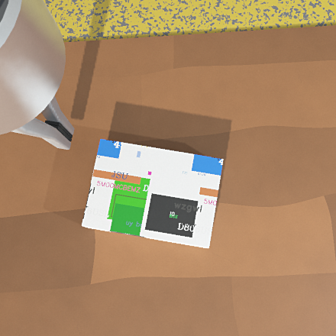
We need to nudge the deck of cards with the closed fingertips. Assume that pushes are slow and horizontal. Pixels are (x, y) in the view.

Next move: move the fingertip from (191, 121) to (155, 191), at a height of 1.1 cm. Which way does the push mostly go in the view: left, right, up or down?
down

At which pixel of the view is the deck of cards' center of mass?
(154, 194)

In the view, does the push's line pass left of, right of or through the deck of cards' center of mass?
Through it

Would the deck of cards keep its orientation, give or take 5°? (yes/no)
yes
